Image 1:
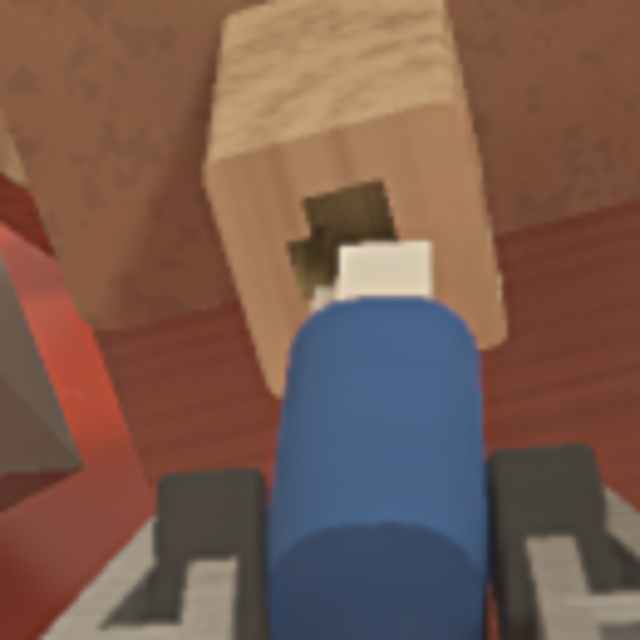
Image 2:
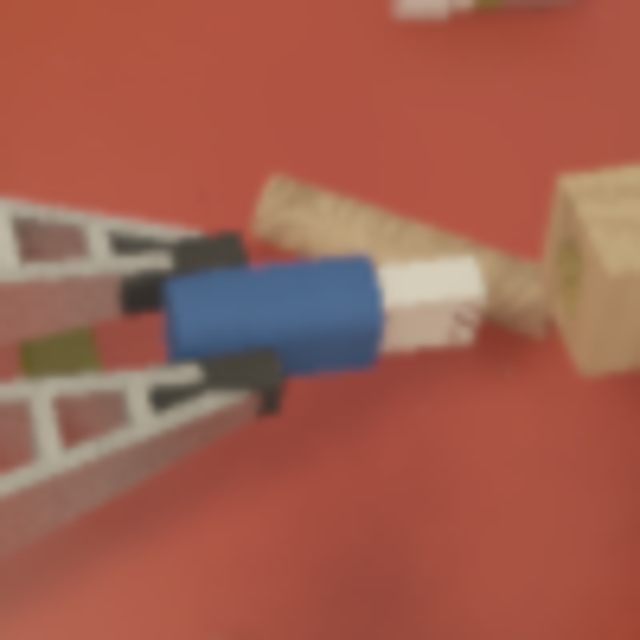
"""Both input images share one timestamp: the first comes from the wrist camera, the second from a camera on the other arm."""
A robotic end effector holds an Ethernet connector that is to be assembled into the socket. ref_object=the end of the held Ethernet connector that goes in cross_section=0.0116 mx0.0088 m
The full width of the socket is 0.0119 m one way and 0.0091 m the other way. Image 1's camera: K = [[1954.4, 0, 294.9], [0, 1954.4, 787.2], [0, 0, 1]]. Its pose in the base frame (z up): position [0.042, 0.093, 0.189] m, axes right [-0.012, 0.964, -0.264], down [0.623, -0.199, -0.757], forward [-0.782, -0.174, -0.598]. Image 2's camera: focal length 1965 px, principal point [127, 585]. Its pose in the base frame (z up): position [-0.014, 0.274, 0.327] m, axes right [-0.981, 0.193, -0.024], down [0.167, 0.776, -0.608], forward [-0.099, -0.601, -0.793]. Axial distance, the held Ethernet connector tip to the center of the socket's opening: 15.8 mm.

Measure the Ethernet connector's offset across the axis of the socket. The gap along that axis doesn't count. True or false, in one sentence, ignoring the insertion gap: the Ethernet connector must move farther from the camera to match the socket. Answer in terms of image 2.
True, it must move farther from the camera.
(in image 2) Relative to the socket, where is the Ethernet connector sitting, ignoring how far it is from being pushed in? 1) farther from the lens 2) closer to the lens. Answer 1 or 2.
2
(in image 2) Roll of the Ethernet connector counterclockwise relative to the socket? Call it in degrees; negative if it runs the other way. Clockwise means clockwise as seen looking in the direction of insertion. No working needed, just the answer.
-10.6
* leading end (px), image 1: [389, 314]
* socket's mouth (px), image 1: [359, 255]
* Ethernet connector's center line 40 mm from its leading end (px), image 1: [379, 599]
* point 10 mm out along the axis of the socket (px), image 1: [360, 307]
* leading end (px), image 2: [473, 298]
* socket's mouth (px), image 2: [571, 277]
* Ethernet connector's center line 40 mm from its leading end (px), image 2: [201, 331]
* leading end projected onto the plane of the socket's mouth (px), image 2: [578, 282]
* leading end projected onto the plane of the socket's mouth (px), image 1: [384, 232]
